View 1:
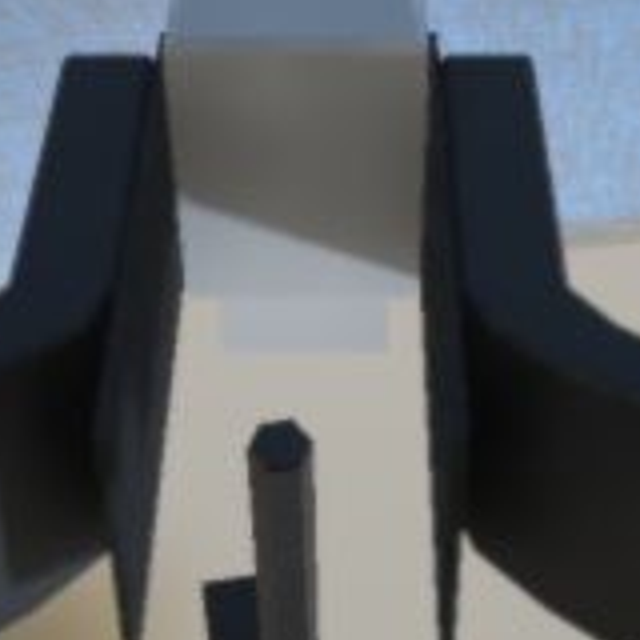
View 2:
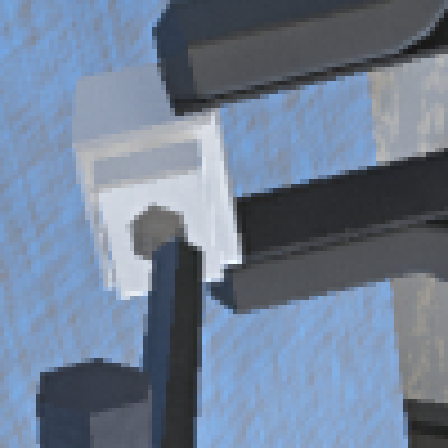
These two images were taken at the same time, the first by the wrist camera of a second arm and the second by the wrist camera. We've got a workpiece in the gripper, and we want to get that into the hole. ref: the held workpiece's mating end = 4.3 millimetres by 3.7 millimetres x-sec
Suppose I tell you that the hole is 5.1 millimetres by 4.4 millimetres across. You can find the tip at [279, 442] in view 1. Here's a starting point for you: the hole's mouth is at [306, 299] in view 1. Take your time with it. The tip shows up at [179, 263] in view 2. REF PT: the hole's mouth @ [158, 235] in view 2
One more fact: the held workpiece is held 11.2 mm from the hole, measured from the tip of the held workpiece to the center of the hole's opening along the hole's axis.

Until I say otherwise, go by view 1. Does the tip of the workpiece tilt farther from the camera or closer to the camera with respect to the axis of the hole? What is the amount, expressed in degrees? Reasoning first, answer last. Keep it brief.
Tip at [279, 442]
20 mm back along its center line: [288, 604]
If it were straight, that would be at [287, 616]
The difference has a component of 11.9 px farther from the camera
At about 12.65 px/mm, that's 11.9 / 12.65 = 0.9 mm
Its rear end leans asin(0.9 / 20) = 3° that way, so its tip points closer to the camera
Answer: Closer, 3 deg
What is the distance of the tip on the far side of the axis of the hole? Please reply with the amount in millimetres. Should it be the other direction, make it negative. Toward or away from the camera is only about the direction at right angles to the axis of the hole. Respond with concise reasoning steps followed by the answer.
View 1: tip at [279, 442], hole at [306, 299]
View 2: tip at [179, 263], hole at [158, 235]
Let g be the gap along the axis, d the offset away from view 1's camera, and s the offset to the right in view 1
s ≈ -1.9 mm
In view 1 it looks 8.8 mm out along the axis: 0.66 g - 0.75 d - 0.01 s = 8.8
In view 2 it looks 1.5 mm across the axis (right is positive): -0.99 d + 0.13 s = 1.5
Solving: g = 11.3 mm, d = -1.8 mm
Answer: -1.8
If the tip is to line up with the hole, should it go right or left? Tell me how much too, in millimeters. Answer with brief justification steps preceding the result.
Tip at [279, 442], hole at [306, 299]
Gap along the axis ≈ 11.2 mm
Pushed straight in, it lands at [274, 323]
Its miss has a component of 33.1 px left
Scale that way ≈ 17.29 px/mm
Offset = 33.1 / 17.29 = 1.9 mm
Answer: Right, 1.9 mm
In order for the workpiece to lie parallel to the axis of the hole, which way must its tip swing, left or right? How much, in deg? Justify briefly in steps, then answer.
Tip at [279, 442]
20 mm back along its center line: [288, 604]
If it were straight, that would be at [287, 616]
The difference has a component of 0.7 px right
At about 14.21 px/mm, that's 0.7 / 14.21 = 0.0 mm
Its rear end leans asin(0.0 / 20) = 0° that way
Answer: 0 deg
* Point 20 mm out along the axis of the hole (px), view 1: [311, 500]
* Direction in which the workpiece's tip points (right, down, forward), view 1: [0.00, -0.71, -0.70]
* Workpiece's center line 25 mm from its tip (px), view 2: [167, 422]
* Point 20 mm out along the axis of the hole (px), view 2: [160, 342]
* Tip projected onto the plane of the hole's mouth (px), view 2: [177, 207]
